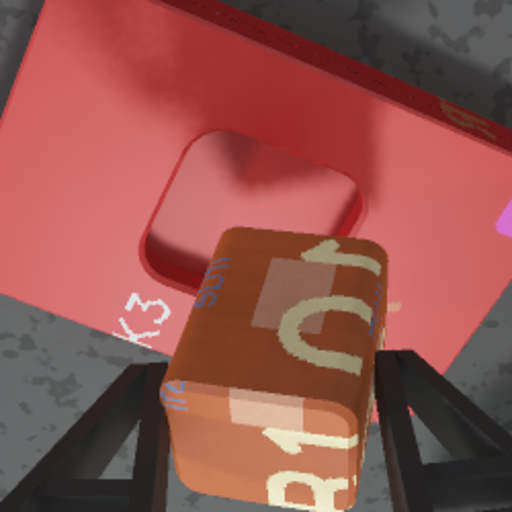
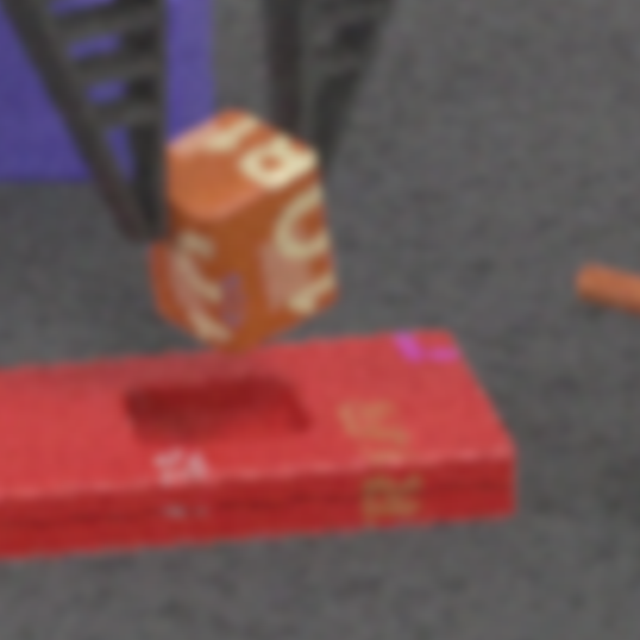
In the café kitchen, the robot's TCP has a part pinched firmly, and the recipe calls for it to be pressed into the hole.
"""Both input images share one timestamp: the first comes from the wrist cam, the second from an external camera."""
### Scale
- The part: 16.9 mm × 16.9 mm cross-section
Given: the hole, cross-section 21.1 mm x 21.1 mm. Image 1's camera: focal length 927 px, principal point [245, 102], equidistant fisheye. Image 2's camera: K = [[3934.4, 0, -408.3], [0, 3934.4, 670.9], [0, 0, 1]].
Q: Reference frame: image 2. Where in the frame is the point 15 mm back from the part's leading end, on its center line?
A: [229, 203]

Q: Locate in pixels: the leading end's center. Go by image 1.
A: [305, 290]

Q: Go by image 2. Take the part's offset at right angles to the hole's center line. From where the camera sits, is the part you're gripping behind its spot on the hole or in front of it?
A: Behind

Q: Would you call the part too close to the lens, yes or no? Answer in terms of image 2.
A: No

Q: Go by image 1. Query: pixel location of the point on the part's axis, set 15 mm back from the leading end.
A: [274, 403]

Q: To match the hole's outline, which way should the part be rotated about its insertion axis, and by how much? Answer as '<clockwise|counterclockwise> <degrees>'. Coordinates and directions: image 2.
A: clockwise 28

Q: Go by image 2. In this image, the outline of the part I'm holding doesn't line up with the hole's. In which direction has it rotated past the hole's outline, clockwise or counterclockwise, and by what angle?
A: Counterclockwise, 28°.

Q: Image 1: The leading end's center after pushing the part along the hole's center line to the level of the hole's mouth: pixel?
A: [298, 227]

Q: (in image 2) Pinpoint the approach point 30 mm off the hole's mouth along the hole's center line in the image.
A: [208, 175]

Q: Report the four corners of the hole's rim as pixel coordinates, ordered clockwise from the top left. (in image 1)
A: [203, 120], [377, 190], [294, 327], [131, 268]

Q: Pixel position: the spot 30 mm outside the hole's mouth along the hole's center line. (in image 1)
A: [257, 415]

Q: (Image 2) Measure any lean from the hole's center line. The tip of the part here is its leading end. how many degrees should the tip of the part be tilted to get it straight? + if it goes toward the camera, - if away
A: +15°

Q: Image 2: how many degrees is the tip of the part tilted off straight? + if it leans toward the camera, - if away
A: -15°

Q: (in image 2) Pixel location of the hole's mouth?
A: [216, 409]

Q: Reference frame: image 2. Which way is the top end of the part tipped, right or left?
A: It's tipped left.

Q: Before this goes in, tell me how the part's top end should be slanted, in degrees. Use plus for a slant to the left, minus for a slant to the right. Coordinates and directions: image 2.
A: -7°

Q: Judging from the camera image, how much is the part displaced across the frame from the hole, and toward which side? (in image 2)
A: 4.2 mm toward the right

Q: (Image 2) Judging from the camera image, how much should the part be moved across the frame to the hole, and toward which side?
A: 4.2 mm toward the left

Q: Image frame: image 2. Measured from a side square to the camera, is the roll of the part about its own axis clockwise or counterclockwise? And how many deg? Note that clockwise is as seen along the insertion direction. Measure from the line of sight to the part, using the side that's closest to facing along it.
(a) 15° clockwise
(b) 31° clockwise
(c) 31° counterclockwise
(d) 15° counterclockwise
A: c

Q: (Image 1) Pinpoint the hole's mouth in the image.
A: [252, 231]

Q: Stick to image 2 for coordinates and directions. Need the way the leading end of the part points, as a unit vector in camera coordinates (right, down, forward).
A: [0.25, 0.75, 0.61]

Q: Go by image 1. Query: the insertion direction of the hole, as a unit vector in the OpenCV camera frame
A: [-0.01, -0.42, 0.91]

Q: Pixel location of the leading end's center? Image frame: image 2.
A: [247, 305]

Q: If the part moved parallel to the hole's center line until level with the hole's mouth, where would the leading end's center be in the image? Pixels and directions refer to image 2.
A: [250, 398]

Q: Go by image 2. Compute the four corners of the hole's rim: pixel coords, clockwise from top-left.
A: [119, 387], [289, 372], [316, 433], [140, 448]

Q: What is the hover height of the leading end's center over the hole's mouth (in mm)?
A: 12.2
